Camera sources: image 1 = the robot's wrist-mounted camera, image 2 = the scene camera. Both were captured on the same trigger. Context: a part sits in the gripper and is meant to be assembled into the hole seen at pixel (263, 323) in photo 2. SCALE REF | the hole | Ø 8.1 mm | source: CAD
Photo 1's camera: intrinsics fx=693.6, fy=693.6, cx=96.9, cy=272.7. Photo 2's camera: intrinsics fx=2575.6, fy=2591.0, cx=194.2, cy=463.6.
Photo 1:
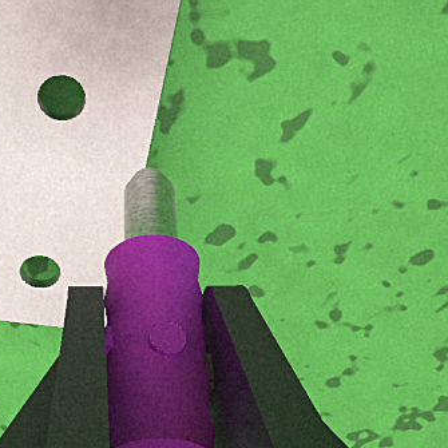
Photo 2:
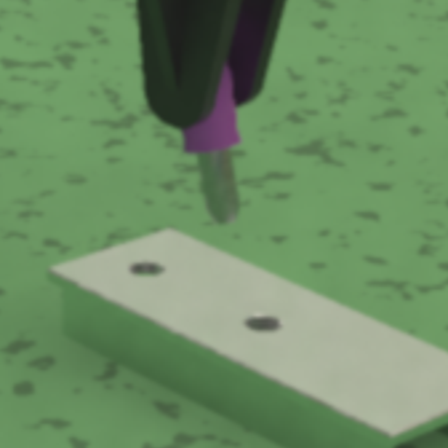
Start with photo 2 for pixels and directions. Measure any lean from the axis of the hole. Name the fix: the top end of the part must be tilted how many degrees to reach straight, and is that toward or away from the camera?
11 degrees toward the camera

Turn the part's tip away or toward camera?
away

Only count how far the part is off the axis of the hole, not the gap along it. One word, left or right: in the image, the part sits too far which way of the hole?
left

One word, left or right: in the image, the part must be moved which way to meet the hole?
right

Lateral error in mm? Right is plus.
-8.7 mm

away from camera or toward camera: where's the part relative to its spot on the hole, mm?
toward camera, 10.0 mm

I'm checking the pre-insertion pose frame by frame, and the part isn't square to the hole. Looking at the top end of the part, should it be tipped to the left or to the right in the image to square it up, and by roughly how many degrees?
To the right, about 12°

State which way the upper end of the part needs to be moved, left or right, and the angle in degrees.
Right, 12 degrees

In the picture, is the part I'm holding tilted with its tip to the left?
No
